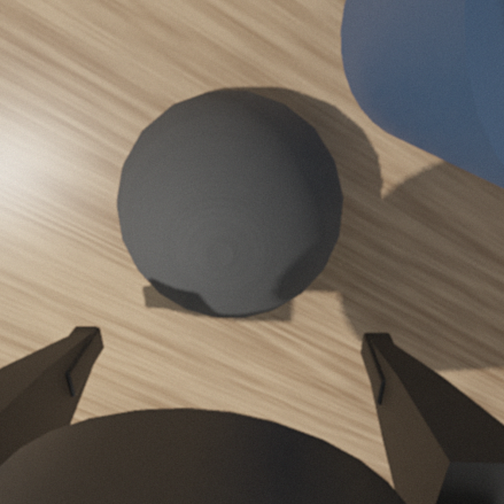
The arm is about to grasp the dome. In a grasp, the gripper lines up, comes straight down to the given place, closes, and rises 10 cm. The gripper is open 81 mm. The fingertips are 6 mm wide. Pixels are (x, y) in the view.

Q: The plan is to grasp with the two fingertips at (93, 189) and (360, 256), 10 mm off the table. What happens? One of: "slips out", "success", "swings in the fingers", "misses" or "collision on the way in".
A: success
